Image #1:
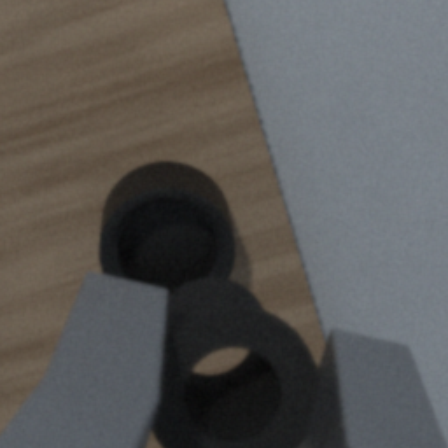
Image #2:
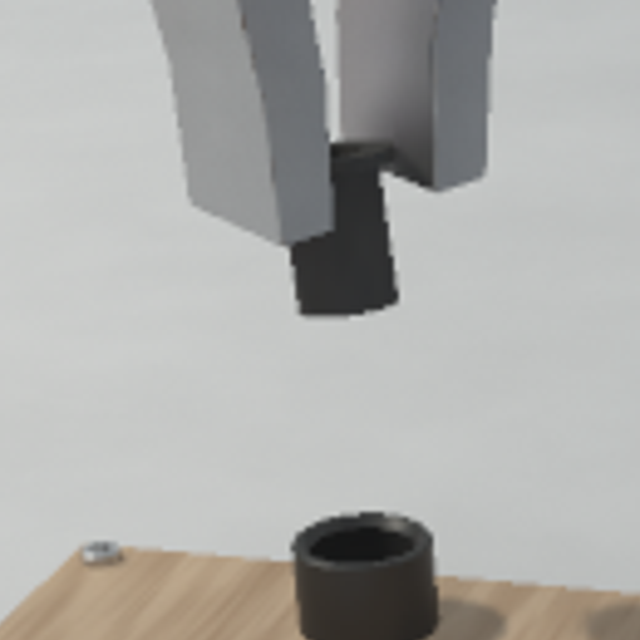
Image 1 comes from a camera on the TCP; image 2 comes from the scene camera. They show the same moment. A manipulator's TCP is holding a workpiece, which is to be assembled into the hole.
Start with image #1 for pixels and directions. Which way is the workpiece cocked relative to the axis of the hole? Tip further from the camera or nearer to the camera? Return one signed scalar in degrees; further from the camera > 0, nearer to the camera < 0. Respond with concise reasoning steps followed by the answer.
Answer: If it were straight, the workpiece would be seen about 25° from end-on
It's seen about 19° from end-on
Its back end leans 25 - 19 = 6° nearer to the camera, so its tip points further from the camera
Final answer: 6
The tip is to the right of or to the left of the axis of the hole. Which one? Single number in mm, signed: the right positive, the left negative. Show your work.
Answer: Tip at (210, 332), hole at (167, 253)
Gap along the axis ≈ 32.6 mm
Pushed straight in, it lands at (201, 237)
Its miss has a component of 35.2 px to the right
Scale that way ≈ 6.95 px/mm
Offset = 35.2 / 6.95 = 5.1 mm
Final answer: 5.1
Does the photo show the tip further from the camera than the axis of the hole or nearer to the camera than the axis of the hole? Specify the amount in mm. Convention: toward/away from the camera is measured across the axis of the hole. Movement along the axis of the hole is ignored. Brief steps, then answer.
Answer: Image #1: tip at (210, 332), hole at (167, 253)
Image #2: tip at (348, 306), hole at (361, 539)
Let g be the gap along the axis, d the offset away from image #1's camera, and s the offset to the right in image #1
s ≈ 5.1 mm
In image #1 it looks 9.9 mm out along the axis: 0.37 g + 0.93 d - 0.03 s = 9.9
In image #2 it looks 32.1 mm out along the axis: 0.92 g - 0.22 d + 0.32 s = 32.1
Solving: g = 32.6 mm, d = -2.2 mm
Final answer: Nearer, 2.2 mm
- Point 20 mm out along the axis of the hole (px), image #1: (169, 309)
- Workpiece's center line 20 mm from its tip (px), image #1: (230, 389)
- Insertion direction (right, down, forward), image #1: [-0.05, -0.34, 0.94]
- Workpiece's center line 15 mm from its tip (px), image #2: (333, 201)
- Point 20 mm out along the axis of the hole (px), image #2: (349, 405)
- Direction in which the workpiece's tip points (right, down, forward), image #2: [0.16, 0.98, 0.08]
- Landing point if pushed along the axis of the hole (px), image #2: (368, 523)
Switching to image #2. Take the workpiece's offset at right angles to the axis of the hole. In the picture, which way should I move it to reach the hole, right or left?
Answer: left
